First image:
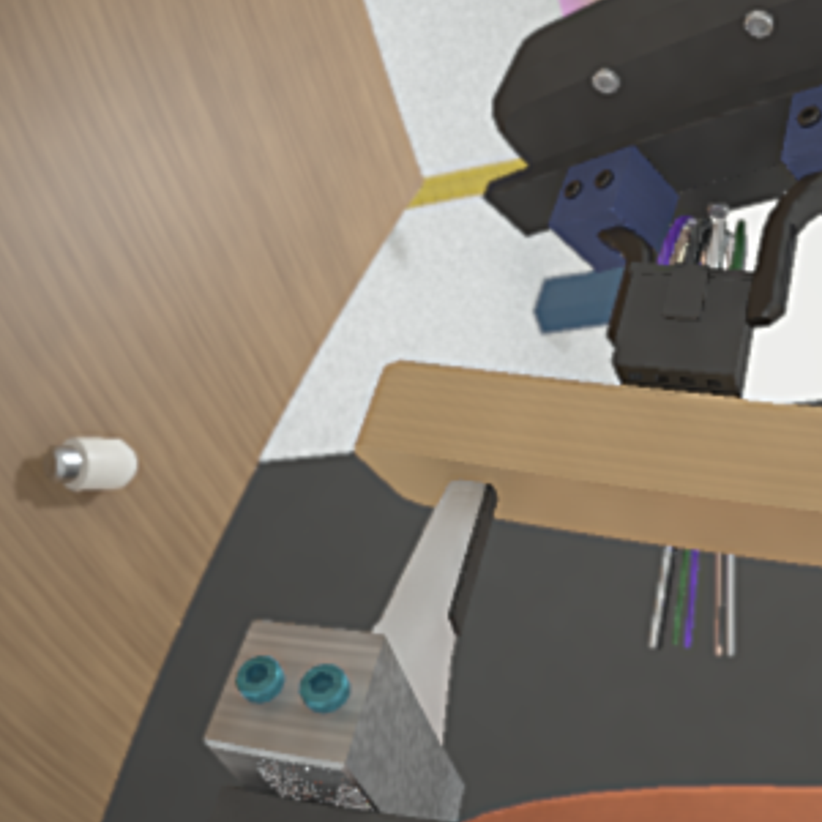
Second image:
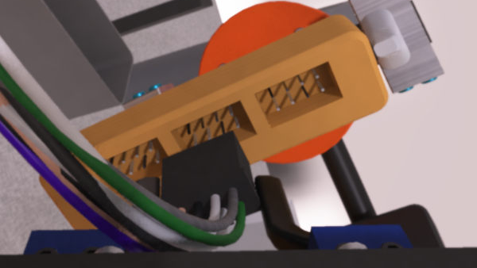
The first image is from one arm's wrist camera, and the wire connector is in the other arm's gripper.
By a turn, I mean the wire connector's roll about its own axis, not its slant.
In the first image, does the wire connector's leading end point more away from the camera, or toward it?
toward
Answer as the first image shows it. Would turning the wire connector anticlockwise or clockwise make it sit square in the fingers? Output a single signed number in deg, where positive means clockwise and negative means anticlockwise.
-25.4
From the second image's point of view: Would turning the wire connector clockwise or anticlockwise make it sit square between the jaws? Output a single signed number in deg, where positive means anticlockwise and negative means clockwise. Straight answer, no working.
-25.4
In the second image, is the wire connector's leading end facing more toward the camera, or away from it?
away
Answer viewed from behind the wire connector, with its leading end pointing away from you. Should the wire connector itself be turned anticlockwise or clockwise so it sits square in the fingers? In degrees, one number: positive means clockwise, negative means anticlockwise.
25.4
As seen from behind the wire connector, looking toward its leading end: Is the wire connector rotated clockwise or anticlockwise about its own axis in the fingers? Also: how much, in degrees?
25.4° anticlockwise
